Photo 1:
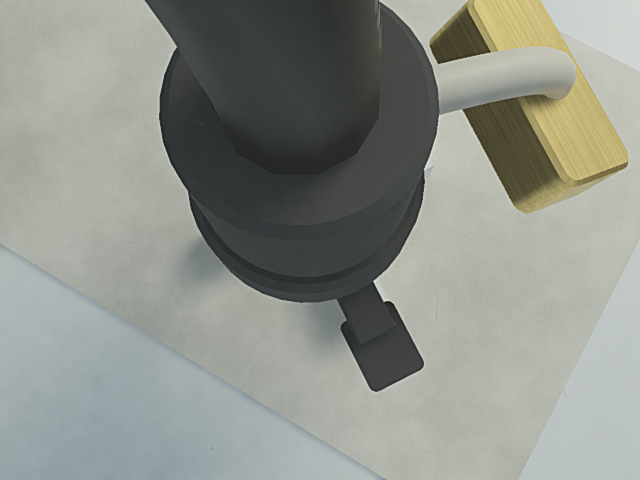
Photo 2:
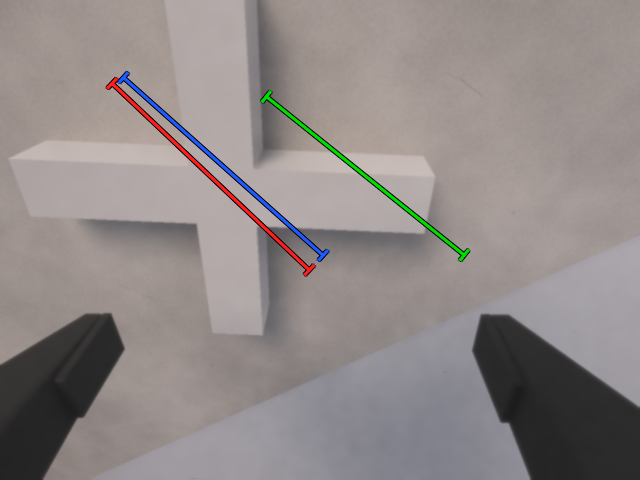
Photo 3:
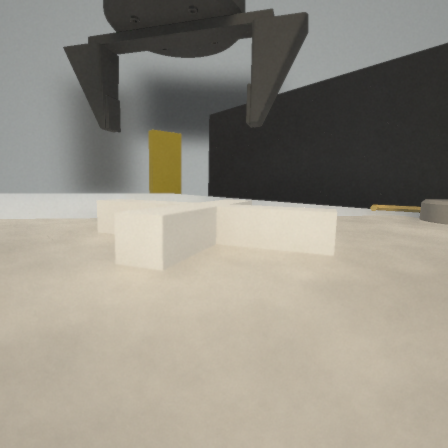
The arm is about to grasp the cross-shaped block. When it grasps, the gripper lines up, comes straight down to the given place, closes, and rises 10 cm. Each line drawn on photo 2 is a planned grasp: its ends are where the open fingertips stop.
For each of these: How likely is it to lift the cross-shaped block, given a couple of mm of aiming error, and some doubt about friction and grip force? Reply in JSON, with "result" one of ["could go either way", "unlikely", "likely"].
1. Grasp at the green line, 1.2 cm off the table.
{"result": "unlikely"}
